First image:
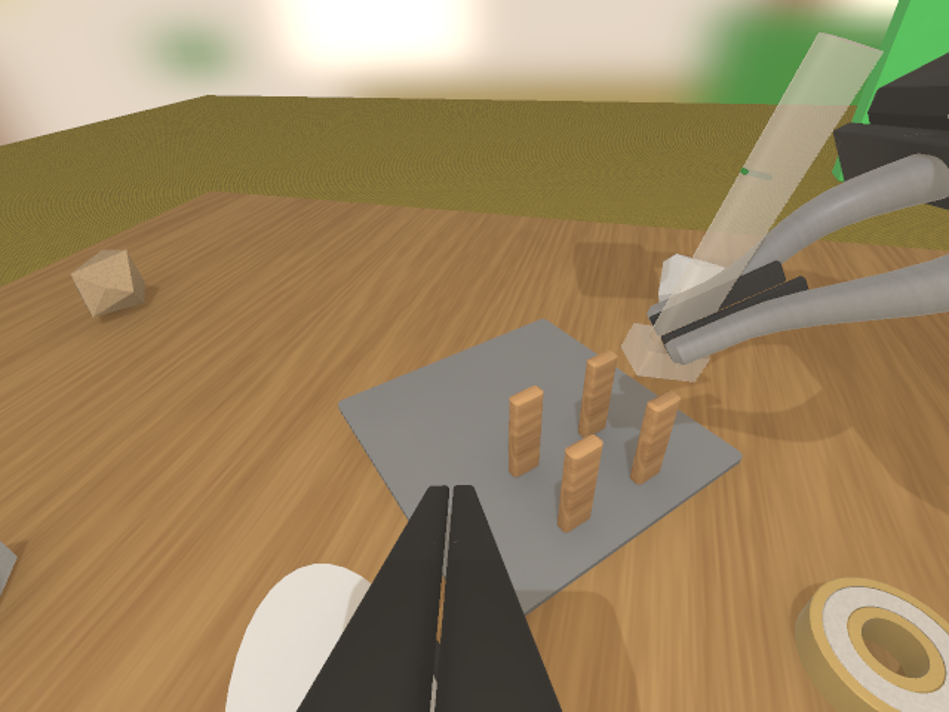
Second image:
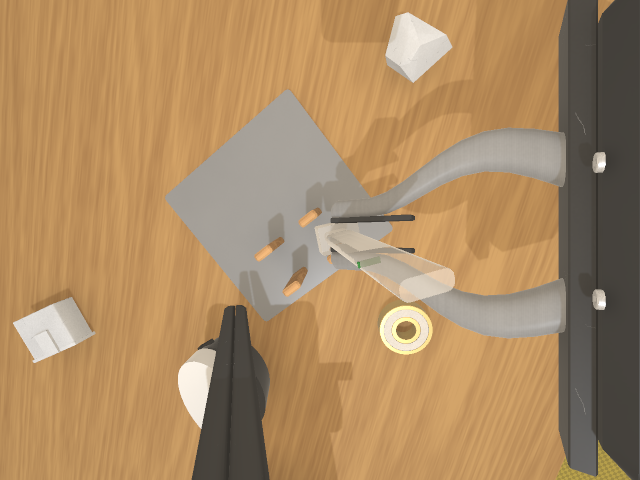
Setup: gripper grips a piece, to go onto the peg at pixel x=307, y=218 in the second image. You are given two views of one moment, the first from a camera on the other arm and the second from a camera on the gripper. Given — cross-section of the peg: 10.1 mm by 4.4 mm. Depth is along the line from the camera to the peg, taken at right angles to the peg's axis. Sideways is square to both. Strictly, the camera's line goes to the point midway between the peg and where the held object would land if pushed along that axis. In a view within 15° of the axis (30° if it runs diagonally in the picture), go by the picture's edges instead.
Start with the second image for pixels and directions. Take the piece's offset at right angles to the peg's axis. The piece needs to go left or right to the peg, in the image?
Left

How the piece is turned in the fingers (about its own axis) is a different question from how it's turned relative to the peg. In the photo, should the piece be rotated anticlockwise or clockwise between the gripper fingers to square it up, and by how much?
It should be rotated 14° clockwise between the fingers.

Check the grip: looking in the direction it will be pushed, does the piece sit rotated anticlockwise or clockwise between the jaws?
It sits rotated anticlockwise between the jaws.

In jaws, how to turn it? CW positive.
+14°

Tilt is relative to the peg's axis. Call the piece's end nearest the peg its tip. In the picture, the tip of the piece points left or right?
left

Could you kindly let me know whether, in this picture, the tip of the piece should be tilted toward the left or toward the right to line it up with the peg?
The tip should be tilted toward the right.

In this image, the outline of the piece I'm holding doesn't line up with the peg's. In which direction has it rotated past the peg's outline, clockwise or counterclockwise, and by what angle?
Clockwise, 26°.

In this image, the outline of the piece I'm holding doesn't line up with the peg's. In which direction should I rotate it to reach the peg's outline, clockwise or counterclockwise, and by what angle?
Counterclockwise, 26°.

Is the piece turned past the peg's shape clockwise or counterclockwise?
clockwise

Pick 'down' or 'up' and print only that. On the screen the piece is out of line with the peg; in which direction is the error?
down
